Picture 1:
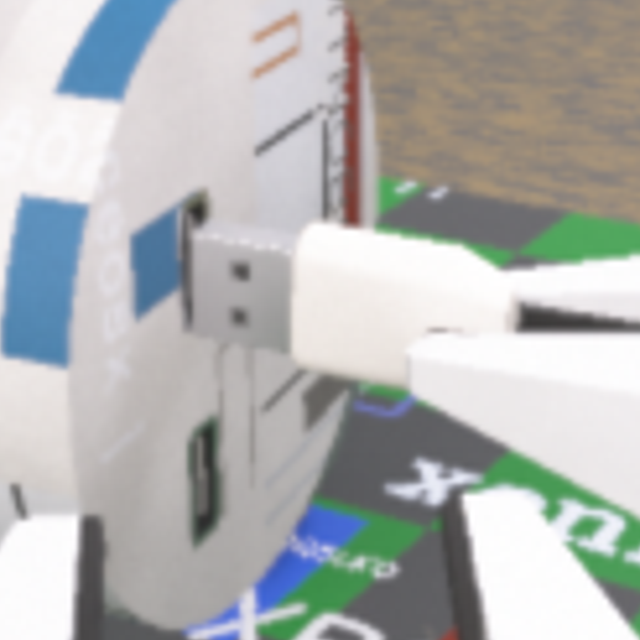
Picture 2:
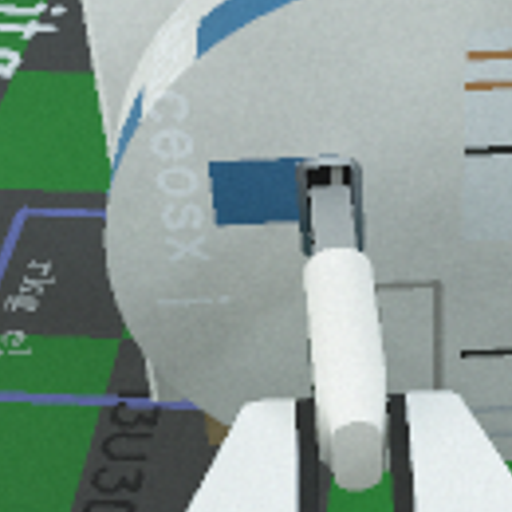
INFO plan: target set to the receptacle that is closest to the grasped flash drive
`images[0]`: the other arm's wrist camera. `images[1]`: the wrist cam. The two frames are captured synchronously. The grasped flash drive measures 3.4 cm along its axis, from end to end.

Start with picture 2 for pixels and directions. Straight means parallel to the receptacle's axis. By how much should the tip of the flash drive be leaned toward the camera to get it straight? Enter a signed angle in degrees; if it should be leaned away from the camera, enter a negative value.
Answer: -2°
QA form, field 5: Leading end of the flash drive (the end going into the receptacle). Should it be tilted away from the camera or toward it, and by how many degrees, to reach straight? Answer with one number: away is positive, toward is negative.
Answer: 2°
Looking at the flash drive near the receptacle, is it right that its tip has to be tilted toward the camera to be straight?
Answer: No
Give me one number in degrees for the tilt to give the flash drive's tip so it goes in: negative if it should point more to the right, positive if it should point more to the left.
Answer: -3°
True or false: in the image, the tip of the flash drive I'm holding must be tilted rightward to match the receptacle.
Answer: True
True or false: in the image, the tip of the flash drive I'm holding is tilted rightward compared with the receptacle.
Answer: False
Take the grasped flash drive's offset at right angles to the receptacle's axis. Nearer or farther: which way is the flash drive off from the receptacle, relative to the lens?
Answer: Farther
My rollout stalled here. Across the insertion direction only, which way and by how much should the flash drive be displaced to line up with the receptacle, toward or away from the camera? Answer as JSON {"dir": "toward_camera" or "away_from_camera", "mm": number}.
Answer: {"dir": "toward_camera", "mm": 1.8}
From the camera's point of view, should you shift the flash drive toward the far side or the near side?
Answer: The near side
